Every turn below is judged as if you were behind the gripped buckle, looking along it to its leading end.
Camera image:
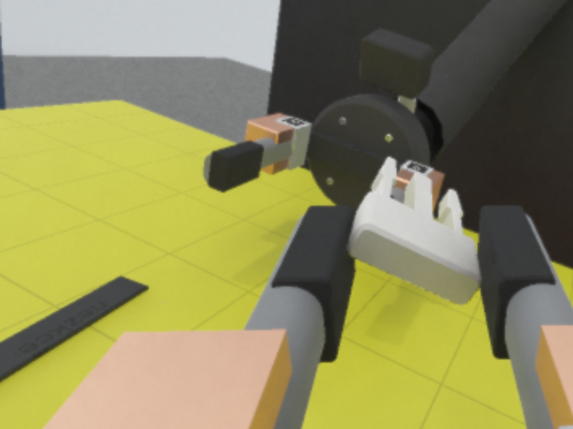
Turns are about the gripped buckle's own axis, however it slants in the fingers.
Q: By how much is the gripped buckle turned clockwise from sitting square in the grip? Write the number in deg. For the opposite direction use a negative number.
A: 29
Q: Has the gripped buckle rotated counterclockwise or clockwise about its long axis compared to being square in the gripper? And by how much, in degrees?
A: 29° clockwise
